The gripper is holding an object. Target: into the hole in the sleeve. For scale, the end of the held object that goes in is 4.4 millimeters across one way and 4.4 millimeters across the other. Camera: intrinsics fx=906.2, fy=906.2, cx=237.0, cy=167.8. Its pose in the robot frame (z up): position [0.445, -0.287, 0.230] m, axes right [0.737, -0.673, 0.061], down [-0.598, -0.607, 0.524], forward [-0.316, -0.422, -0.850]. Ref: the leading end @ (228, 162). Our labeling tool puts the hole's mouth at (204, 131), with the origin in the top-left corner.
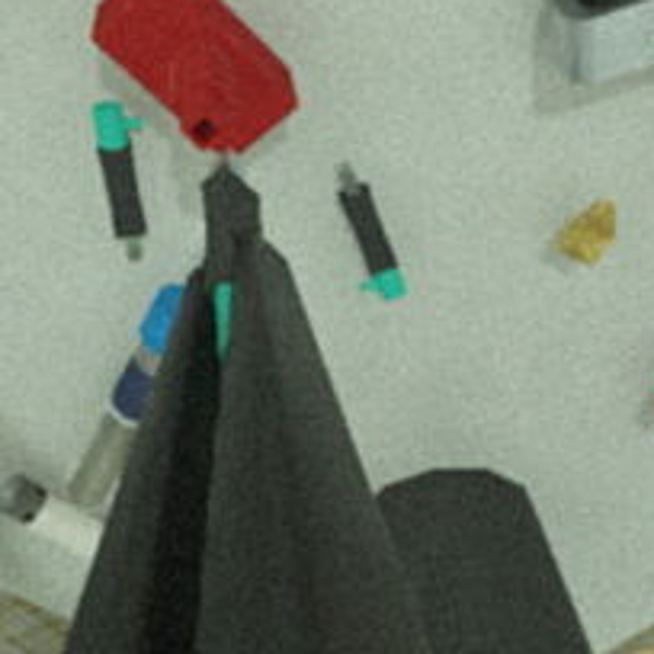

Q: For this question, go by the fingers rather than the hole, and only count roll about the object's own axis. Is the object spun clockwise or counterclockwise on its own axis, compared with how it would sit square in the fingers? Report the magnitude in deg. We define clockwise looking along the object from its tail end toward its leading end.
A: Can't tell exactly from this view: probably between 28 degrees clockwise and 13 degrees counterclockwise. I'd look again from closer, or from another side.
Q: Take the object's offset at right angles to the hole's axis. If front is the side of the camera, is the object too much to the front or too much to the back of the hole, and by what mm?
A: Too much to the front, 5.7 mm.
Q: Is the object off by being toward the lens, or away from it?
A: Toward the lens, 5.7 mm.
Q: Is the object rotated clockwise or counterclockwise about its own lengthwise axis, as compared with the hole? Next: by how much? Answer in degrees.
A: Hard to tell from this view: probably between 27 degrees clockwise and 15 degrees counterclockwise. I'd look again from closer, or from another side.
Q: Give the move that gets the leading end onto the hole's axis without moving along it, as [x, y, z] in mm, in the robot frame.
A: [-6.9, -1.7, 0.0]
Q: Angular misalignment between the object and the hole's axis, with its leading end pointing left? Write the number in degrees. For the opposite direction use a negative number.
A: -1
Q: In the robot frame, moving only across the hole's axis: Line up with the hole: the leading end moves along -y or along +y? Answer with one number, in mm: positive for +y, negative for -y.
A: -1.7
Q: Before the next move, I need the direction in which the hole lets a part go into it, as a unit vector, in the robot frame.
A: [0.00, 0.00, -1.00]
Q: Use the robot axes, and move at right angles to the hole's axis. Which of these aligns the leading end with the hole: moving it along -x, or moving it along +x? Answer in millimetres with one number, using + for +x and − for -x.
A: -6.9
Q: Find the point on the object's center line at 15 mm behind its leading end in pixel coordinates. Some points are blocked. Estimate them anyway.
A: (232, 207)
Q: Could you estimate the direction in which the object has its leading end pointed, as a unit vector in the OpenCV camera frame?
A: [-0.05, -0.53, 0.85]
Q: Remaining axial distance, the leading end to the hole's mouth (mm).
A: 22.6 mm
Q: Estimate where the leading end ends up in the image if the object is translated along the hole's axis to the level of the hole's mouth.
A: (222, 106)
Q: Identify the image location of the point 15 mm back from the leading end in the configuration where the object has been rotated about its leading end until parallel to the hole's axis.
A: (232, 206)
